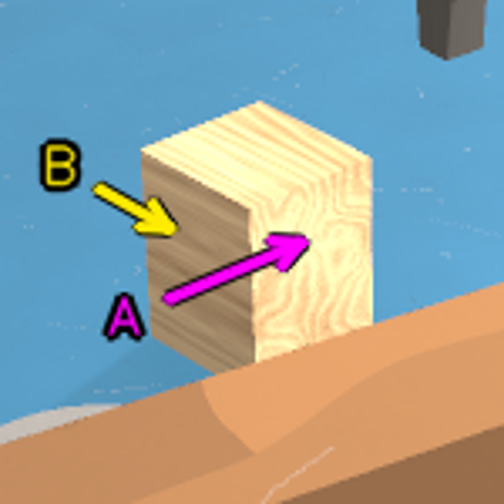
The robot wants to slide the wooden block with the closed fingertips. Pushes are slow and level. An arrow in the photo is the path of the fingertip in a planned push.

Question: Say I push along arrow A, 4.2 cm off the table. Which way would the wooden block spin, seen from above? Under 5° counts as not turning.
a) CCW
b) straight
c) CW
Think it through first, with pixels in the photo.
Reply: The push goes from (169, 298) to (301, 243).
In the photo, it goes mostly right.
The center of mass is at (258, 248). Projected to the push's height, it's at (257, 220).
The push's line passes below the center of mass.
Pushing right, below the center of mass, turns it counterclockwise.
Answer: a
